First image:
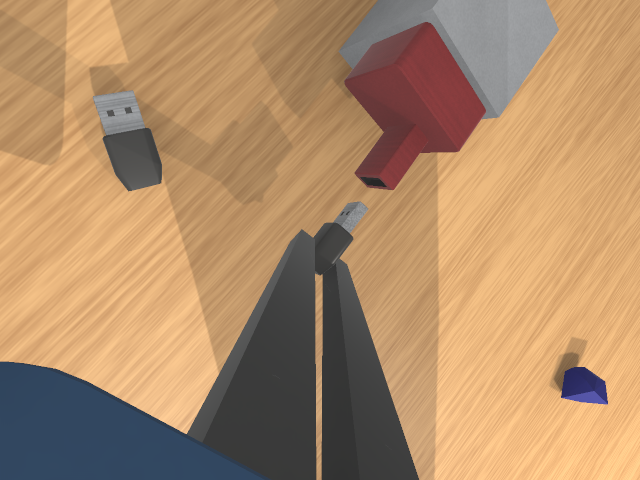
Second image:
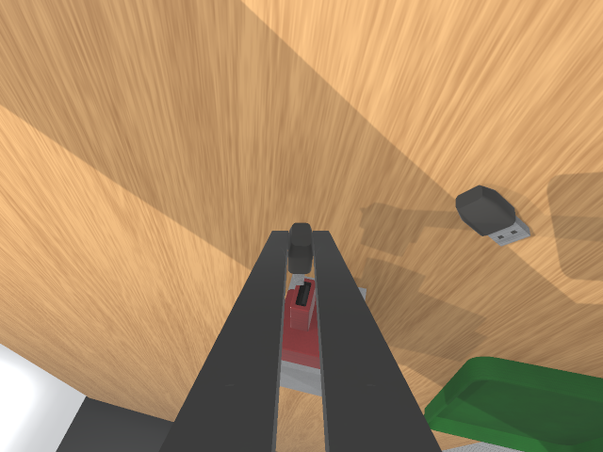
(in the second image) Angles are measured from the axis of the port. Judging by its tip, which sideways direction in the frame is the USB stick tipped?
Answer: Left

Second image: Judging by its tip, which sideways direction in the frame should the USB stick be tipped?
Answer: Right

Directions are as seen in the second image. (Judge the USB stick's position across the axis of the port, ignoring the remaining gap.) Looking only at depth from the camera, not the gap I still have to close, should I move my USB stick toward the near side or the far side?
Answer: Toward the near side.

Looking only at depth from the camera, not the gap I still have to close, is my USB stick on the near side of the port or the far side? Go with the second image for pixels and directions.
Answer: It's on the far side.

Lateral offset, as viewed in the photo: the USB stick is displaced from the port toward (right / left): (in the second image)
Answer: Left

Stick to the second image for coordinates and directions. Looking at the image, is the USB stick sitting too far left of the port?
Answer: Yes

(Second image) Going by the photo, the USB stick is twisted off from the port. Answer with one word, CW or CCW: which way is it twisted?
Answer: CCW
